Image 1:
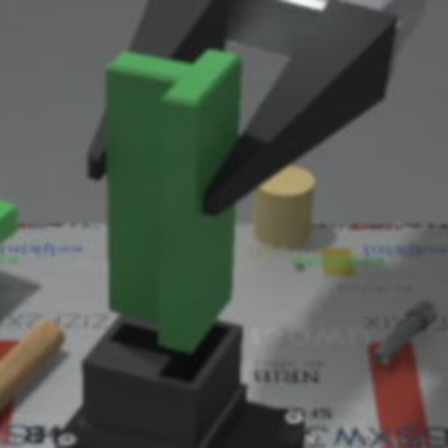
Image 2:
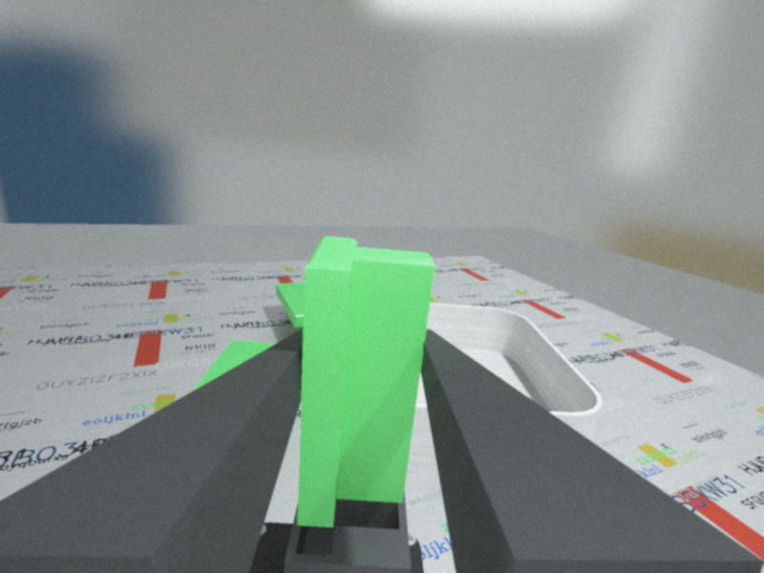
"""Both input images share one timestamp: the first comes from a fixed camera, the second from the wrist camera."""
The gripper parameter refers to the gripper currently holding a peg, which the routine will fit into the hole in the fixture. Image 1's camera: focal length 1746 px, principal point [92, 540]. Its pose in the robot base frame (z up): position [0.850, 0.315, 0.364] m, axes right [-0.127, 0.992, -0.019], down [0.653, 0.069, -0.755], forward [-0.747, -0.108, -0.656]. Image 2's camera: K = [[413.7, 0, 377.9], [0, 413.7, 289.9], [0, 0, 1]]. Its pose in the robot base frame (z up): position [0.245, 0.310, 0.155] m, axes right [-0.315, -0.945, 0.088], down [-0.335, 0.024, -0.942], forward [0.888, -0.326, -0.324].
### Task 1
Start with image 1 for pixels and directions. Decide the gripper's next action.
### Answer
It's lined up and straight, so guide it straight in.
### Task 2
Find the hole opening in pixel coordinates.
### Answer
[163, 343]
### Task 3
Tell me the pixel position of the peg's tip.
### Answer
[163, 316]
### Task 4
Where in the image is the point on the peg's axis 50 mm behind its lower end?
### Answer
[165, 184]
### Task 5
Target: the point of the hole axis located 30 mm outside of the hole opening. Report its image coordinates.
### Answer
[164, 268]
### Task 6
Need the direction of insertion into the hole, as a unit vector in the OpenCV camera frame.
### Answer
[0.02, 0.75, 0.66]
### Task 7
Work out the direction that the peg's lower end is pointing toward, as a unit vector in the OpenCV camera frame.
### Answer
[0.02, 0.75, 0.66]
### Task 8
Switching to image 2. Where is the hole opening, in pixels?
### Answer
[351, 512]
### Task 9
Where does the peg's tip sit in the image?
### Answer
[353, 489]
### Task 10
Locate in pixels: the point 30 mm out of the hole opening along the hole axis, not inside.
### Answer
[357, 447]
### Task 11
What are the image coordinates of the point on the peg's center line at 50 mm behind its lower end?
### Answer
[364, 370]
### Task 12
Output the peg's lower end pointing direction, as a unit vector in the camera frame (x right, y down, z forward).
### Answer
[-0.09, 0.94, 0.32]
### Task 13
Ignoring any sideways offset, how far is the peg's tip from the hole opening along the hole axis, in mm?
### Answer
11.1 mm
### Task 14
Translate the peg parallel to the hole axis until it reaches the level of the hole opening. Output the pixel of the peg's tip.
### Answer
[351, 512]
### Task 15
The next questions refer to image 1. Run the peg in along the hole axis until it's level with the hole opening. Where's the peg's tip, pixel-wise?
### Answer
[163, 343]
